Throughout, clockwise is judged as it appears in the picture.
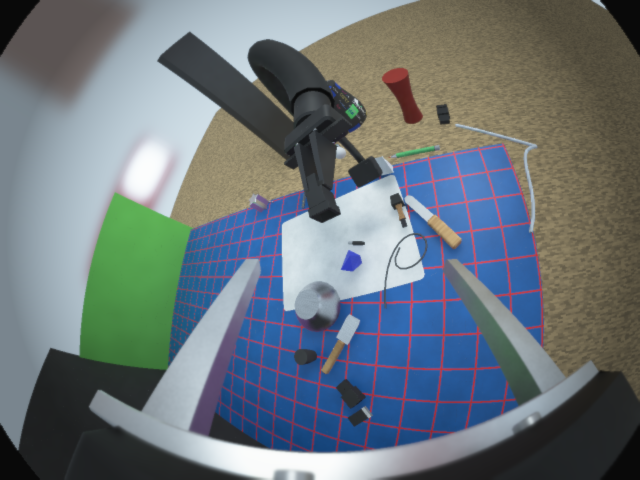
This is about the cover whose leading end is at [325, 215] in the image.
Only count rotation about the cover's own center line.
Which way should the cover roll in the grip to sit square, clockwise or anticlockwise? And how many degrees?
12° anticlockwise
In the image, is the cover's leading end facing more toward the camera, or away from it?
toward
